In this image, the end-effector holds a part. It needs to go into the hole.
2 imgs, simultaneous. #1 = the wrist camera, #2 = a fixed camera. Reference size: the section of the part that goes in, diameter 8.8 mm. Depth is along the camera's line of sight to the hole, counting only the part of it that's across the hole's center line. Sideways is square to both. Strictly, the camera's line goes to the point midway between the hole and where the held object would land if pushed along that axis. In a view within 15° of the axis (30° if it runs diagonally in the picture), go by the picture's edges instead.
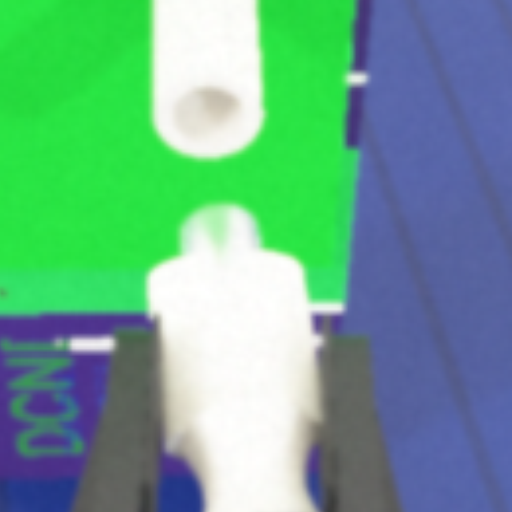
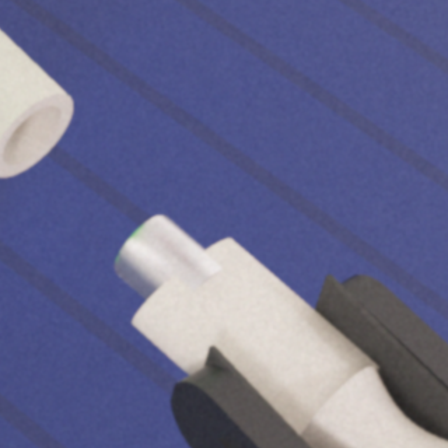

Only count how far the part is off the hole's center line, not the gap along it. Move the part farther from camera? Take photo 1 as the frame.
No
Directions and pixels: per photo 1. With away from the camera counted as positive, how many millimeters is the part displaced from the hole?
1.7 mm
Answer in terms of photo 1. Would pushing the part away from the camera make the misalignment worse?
Yes
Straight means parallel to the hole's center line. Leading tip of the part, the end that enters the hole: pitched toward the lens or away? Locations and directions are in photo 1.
Toward the lens
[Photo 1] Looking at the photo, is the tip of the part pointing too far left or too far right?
It's pointing too far left.
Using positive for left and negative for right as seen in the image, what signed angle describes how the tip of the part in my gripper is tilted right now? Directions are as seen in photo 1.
4°
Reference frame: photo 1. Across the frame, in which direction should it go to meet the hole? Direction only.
left
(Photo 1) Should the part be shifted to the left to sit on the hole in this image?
Yes
